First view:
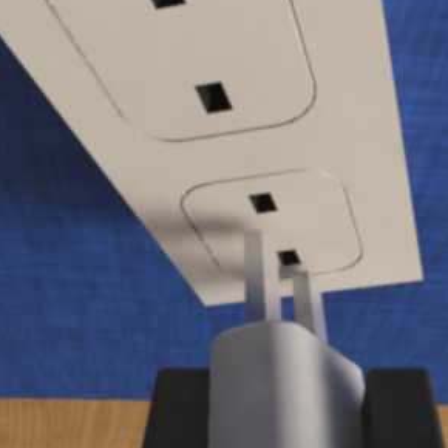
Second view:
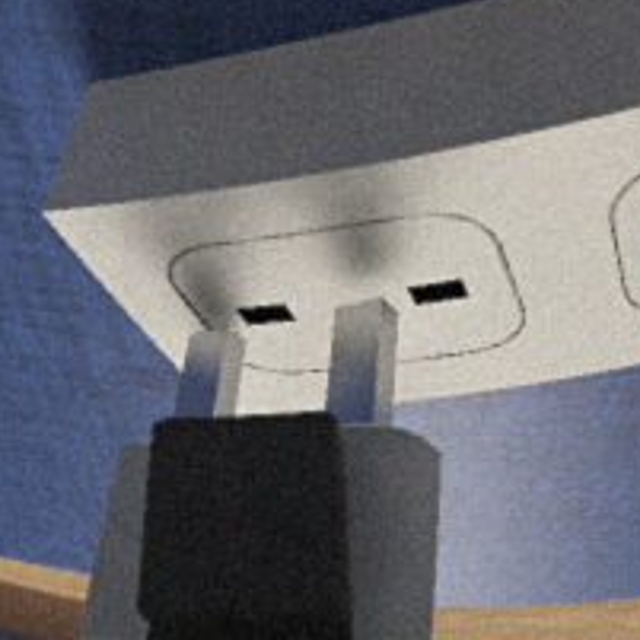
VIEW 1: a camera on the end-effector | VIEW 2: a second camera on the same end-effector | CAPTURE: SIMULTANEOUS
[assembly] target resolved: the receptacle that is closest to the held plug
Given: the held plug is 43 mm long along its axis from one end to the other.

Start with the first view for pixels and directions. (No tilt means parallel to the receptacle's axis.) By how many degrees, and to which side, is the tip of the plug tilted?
4.7° to the left
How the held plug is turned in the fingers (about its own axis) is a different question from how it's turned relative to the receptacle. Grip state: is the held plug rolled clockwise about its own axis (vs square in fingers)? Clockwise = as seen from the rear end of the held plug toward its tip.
No
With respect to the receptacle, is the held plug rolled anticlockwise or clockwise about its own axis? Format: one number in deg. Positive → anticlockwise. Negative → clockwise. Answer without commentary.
12.8
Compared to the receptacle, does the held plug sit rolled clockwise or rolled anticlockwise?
Anticlockwise
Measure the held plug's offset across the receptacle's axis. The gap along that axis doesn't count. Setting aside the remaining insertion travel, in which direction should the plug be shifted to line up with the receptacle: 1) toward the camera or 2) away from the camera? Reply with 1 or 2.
1
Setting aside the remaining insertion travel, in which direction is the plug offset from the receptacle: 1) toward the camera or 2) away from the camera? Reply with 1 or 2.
2
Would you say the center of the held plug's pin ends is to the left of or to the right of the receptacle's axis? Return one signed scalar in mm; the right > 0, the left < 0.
2
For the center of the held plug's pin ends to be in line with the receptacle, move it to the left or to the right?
Left
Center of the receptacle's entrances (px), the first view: (276, 232)
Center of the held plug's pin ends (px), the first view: (284, 257)
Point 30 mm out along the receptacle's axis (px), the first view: (274, 415)
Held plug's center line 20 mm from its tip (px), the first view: (293, 369)
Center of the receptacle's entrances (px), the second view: (349, 305)
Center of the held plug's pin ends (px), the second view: (289, 321)
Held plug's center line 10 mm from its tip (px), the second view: (279, 394)
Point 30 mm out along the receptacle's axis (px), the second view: (332, 535)
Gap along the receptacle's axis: 2 mm
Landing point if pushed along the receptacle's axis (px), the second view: (290, 311)
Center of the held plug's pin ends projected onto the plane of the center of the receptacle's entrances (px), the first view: (284, 250)
